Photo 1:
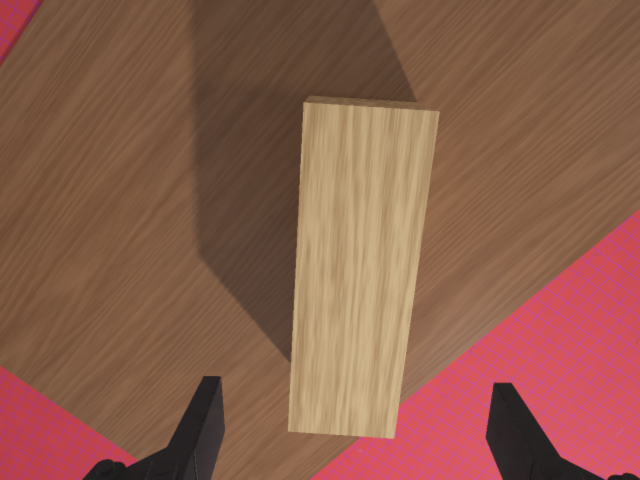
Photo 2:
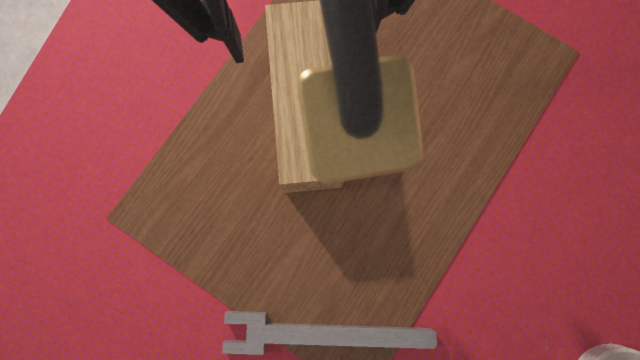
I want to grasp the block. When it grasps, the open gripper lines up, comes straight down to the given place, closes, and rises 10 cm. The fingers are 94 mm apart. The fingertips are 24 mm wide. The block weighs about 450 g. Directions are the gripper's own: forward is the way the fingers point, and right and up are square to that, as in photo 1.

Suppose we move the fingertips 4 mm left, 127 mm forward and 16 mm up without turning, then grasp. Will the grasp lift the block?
Yes
